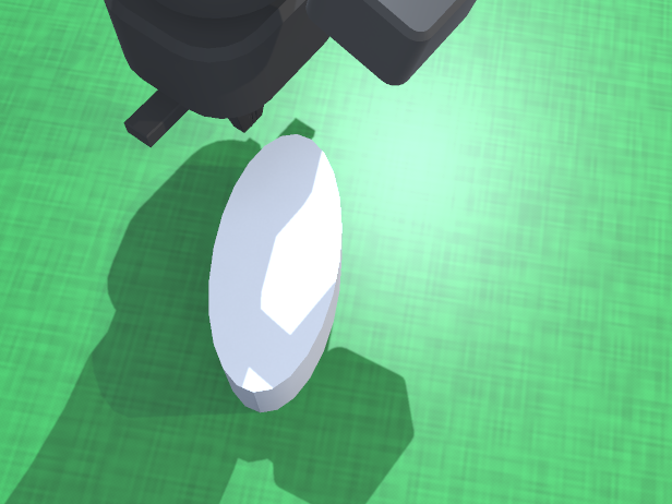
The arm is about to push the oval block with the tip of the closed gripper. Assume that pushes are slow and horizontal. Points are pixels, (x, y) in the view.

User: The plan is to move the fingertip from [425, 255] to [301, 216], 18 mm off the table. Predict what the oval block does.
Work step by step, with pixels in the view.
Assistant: In the view, it goes mostly left.
The center of mass is at [279, 269]. Projected to the push's height, it's at [278, 262].
The push's line passes above the center of mass.
Pushing left, above the center of mass, turns it counterclockwise.
Answer: It slides, and turns counterclockwise by about 25° (seen from above).
